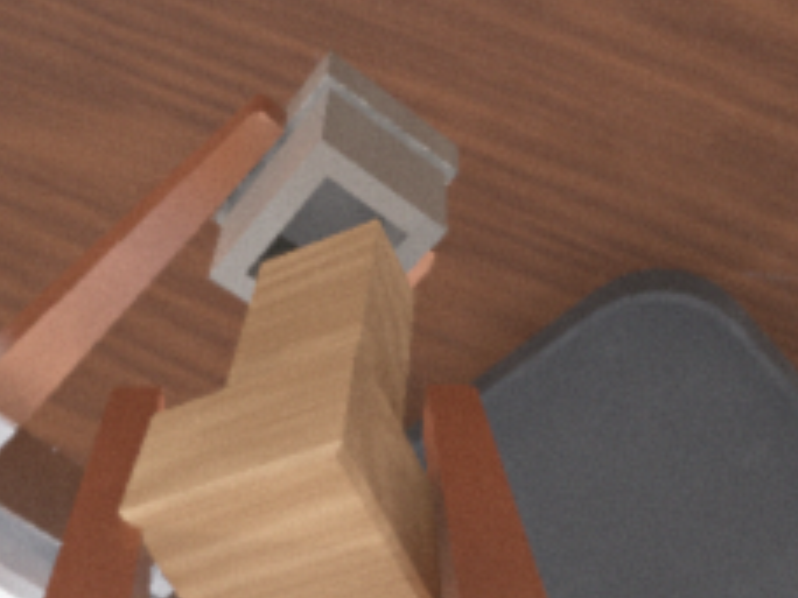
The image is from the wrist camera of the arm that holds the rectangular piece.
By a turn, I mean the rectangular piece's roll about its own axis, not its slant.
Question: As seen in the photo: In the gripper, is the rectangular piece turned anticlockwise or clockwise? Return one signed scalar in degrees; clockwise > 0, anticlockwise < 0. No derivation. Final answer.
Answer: -26

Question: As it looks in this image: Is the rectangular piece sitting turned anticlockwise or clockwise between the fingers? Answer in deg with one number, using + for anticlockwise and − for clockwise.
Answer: 26

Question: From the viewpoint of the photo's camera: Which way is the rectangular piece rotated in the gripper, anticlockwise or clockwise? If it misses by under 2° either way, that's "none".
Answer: Anticlockwise
